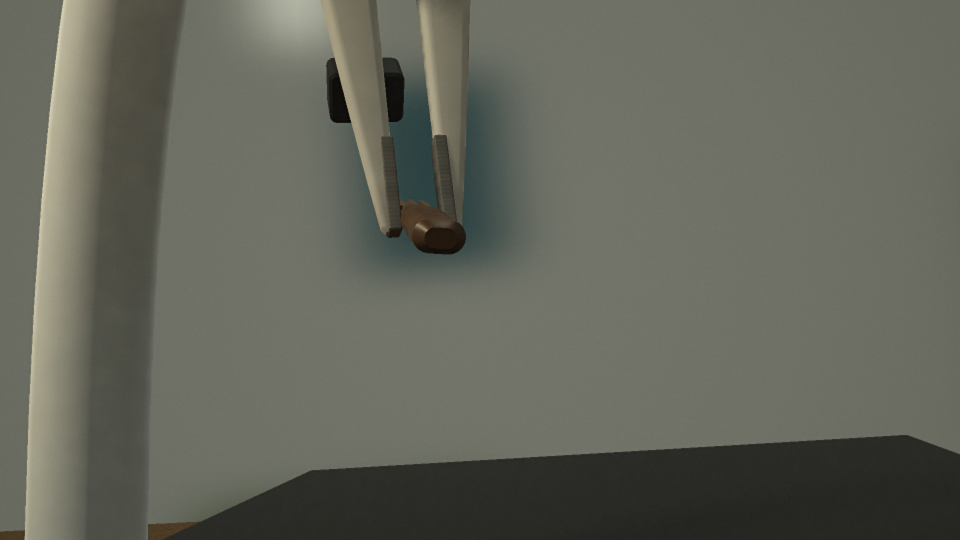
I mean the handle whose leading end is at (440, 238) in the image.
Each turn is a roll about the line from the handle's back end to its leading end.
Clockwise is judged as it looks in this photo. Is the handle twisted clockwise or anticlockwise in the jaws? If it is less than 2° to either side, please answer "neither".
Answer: Clockwise

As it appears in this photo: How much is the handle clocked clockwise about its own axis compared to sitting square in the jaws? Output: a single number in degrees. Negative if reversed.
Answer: 6

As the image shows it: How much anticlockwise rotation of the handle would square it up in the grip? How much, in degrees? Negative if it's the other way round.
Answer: 6

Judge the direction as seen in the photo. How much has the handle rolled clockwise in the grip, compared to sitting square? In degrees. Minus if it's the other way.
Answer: 6

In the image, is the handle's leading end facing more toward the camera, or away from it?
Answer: Toward
